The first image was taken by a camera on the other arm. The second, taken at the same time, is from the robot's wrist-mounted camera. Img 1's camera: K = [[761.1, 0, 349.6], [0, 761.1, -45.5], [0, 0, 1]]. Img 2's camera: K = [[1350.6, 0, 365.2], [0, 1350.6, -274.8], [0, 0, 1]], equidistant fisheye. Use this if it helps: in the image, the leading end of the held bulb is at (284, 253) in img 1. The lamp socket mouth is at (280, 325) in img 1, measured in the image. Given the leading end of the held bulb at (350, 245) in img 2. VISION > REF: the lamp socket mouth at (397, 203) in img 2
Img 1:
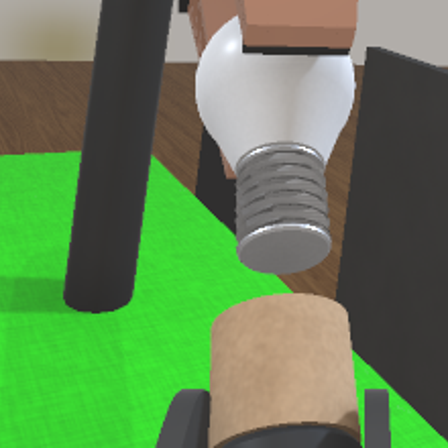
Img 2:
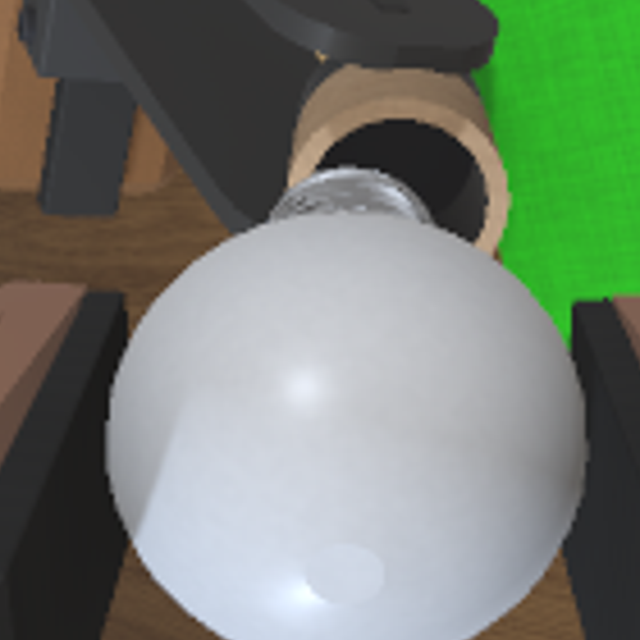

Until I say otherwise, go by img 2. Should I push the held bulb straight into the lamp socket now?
Not yet. Shift the held bulb 3.9 mm to the right. Then guide it straight in.
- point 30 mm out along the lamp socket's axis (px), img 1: (272, 141)
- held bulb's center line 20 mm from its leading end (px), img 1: (278, 135)
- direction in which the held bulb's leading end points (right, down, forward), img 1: [0.11, 0.66, -0.74]
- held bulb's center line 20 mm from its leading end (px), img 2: (348, 359)
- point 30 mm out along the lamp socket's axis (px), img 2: (410, 364)
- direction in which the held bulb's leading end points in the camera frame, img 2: [0.00, 0.00, 1.00]
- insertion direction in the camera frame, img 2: [0.00, 0.00, 1.00]
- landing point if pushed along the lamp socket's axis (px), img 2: (351, 208)
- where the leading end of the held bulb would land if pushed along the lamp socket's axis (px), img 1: (287, 312)
